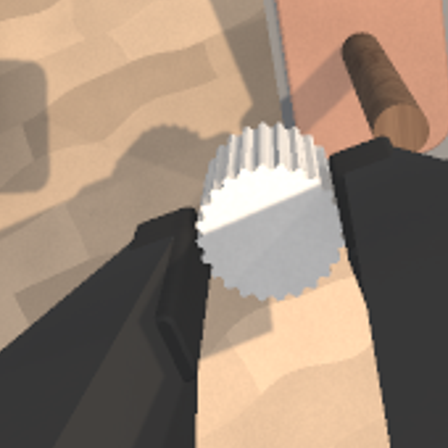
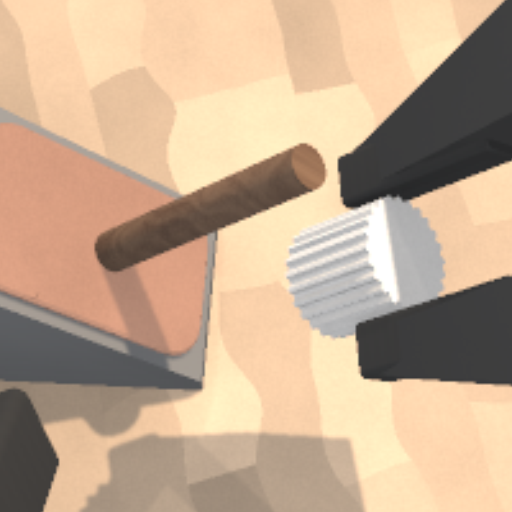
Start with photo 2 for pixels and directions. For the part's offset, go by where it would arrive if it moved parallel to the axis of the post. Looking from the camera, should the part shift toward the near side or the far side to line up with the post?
Far side

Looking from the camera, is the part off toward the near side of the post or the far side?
Near side

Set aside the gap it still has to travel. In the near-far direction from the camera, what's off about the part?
It's too near the camera.

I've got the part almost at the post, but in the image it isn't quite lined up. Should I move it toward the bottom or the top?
top

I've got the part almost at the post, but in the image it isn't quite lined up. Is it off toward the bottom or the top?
bottom
